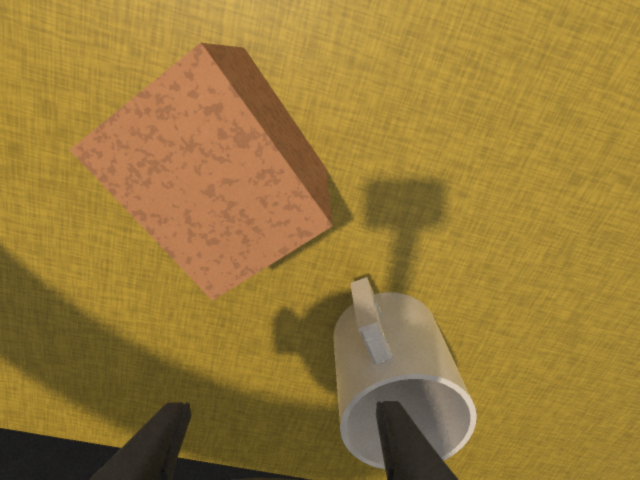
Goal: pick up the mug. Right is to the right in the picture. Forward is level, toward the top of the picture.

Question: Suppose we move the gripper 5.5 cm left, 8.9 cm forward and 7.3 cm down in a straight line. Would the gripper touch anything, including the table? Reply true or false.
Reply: true
